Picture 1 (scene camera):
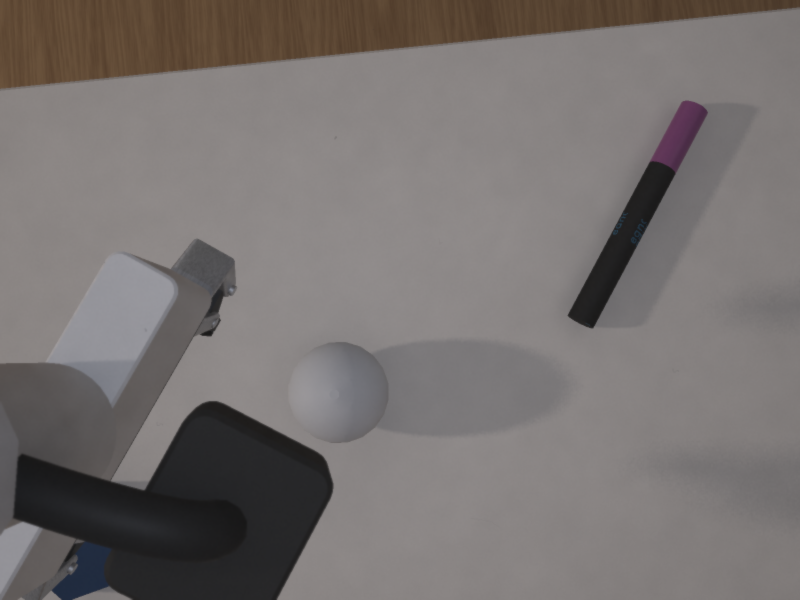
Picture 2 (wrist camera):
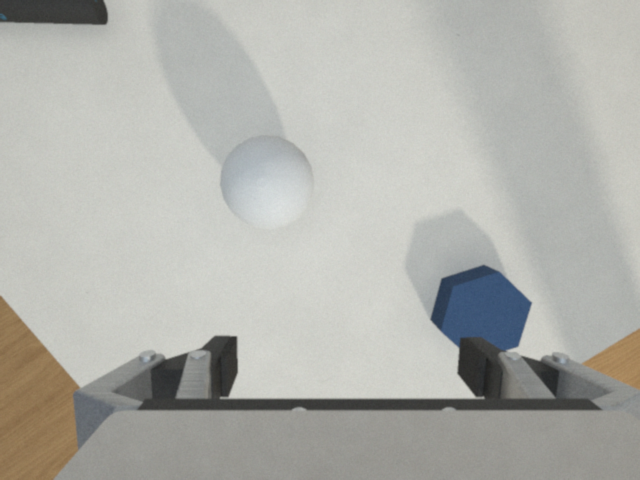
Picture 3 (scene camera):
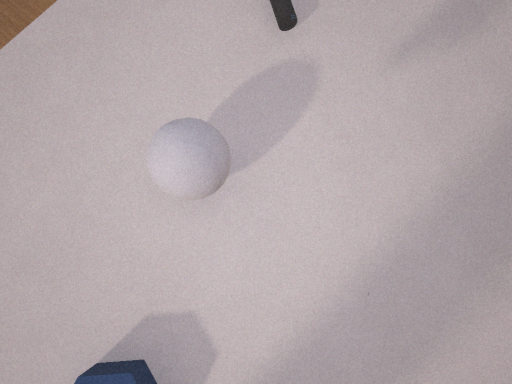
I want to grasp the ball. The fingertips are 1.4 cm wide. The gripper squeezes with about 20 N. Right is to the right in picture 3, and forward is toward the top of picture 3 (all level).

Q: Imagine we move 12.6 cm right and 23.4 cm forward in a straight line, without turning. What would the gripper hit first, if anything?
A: Nothing
